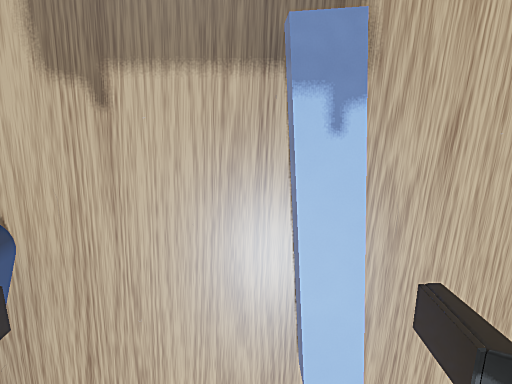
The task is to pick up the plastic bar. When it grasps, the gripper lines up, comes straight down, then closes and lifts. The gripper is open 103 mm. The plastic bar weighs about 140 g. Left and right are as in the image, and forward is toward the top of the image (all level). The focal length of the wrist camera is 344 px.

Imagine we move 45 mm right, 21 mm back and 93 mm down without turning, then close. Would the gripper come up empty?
No

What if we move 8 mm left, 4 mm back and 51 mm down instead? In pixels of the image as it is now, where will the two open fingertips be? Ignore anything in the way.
(76, 243) and (335, 242)

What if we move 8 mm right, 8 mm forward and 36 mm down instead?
(98, 228) and (393, 227)

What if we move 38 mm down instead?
(80, 247) and (366, 246)

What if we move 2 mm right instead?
(16, 307) and (422, 305)
